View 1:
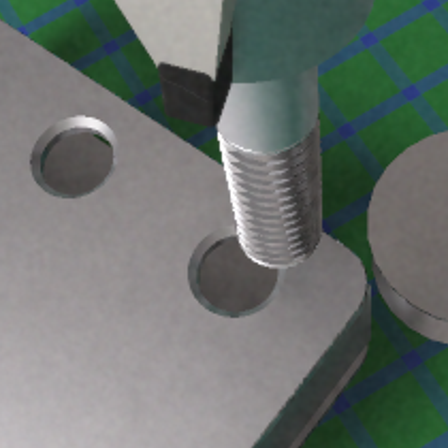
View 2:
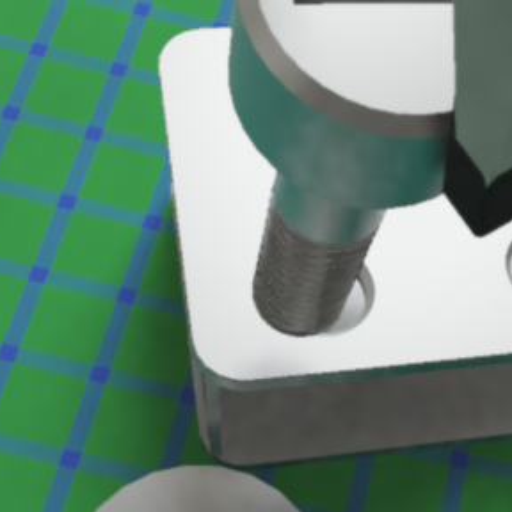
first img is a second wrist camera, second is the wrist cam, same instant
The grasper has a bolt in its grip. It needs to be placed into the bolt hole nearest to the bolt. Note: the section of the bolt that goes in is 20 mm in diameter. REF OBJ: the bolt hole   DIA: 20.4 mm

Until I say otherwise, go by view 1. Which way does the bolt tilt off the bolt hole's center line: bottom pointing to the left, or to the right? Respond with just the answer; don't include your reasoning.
Left
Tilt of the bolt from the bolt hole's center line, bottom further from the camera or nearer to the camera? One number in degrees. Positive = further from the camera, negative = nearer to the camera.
-7
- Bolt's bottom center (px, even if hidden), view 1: x=279, y=232
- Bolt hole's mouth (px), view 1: x=236, y=270
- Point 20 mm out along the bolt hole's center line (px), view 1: x=224, y=239
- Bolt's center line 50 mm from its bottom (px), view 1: x=264, y=91
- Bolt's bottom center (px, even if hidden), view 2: x=297, y=294
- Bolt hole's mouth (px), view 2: x=322, y=288
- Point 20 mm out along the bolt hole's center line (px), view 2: x=329, y=240
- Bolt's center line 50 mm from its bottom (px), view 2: x=337, y=174
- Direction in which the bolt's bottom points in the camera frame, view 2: [-0.19, 0.26, 0.95]
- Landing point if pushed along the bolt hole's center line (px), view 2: x=293, y=330
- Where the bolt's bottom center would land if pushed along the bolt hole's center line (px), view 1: x=285, y=257
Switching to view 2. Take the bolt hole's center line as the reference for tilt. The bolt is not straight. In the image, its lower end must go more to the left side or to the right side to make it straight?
right
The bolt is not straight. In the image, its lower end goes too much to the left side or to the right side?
left
